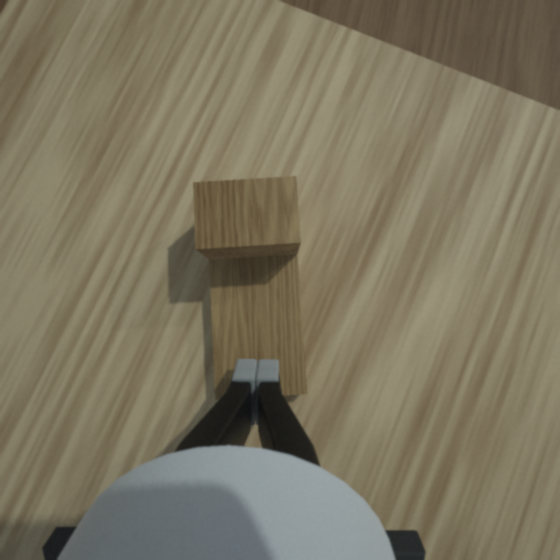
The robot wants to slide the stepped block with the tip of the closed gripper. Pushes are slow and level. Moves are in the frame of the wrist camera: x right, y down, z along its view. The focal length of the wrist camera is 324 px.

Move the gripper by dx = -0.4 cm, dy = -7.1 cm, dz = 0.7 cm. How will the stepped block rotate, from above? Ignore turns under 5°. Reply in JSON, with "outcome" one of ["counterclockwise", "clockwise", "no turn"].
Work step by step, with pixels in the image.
The push goes from [257, 381] to [250, 236].
In the image, it goes mostly up.
The center of mass is at [253, 266].
The push's line passes through the center of mass.
Pushing up, through the center of mass, slides it with almost no turn.
Answer: {"outcome": "no turn"}

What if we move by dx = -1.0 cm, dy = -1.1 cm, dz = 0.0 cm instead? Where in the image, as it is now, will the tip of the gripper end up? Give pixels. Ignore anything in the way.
[236, 357]

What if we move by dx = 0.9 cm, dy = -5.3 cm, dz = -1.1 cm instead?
[276, 271]

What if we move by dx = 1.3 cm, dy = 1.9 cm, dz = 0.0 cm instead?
[284, 421]

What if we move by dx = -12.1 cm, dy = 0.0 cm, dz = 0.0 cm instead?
[8, 381]

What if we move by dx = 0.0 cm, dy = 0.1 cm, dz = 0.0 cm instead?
[257, 384]
